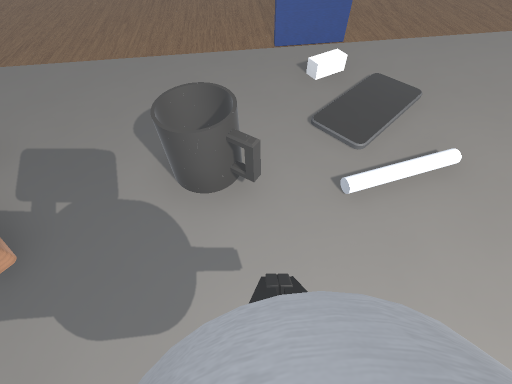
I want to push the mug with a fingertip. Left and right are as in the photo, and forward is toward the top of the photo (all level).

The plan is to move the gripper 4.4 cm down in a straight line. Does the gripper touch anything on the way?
No
